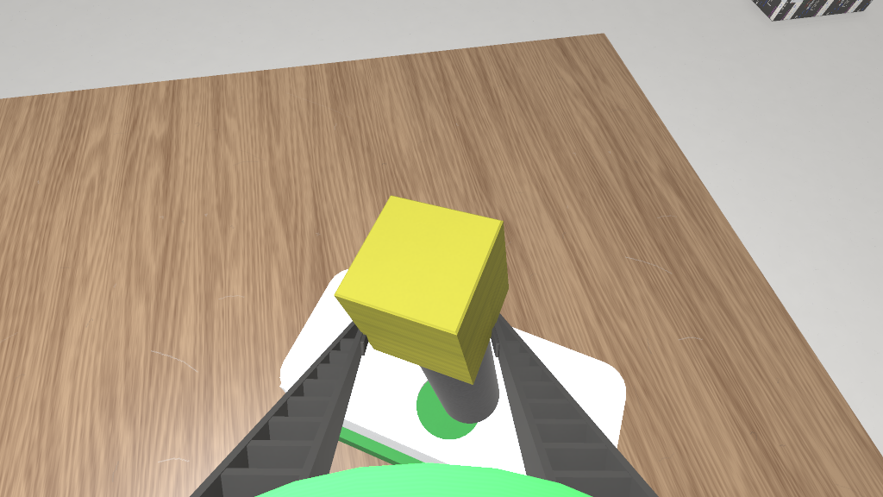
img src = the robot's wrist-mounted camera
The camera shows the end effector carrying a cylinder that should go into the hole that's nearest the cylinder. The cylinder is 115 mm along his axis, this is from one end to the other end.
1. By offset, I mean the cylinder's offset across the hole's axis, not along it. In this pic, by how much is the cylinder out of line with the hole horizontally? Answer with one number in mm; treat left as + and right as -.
-9 mm

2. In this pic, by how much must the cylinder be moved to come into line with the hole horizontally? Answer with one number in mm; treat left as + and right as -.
+9 mm

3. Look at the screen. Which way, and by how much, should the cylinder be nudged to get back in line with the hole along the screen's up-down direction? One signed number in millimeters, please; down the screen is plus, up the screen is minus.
+3 mm

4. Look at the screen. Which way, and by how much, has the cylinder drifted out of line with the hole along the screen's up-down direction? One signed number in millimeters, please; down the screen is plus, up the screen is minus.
-3 mm

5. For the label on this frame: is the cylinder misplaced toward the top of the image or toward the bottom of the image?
Top

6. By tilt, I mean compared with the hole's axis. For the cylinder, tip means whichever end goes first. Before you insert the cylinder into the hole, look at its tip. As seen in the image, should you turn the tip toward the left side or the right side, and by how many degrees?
The left side, 12 degrees

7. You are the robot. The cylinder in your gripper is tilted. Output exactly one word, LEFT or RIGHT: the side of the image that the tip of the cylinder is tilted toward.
RIGHT

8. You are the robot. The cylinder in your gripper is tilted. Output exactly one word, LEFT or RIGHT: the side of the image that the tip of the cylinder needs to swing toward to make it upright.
LEFT

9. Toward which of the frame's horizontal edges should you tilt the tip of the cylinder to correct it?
Toward the top edge
